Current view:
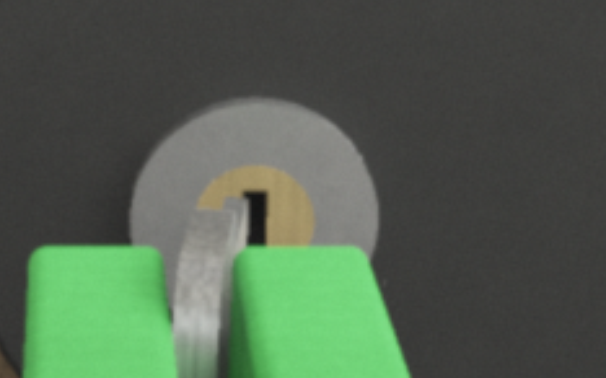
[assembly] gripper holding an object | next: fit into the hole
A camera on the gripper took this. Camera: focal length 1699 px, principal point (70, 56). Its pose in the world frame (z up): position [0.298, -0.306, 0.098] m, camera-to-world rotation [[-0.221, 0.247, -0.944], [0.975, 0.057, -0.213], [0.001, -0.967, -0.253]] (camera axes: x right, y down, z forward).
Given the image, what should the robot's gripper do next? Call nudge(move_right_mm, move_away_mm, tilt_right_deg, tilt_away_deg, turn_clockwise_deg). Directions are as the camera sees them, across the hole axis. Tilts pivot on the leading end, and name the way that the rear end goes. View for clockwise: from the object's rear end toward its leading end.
nudge(1.5, 8.2, 7, 5, 0)

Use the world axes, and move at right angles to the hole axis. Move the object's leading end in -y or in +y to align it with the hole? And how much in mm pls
+y, 3.3 mm

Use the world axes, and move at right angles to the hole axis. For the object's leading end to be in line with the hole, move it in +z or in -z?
-z

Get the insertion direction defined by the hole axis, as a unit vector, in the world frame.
[-0.98, -0.20, 0.00]
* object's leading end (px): (236, 221)
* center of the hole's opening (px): (254, 222)
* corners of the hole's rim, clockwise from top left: (241, 190), (268, 190), (266, 254), (240, 254)
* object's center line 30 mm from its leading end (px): (209, 345)
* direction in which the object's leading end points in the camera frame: [0.16, -0.20, 0.97]
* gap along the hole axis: 20.4 mm
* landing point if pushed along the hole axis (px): (222, 150)
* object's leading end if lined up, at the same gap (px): (272, 302)
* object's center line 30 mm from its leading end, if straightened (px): (266, 368)
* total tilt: 8.3 degrees
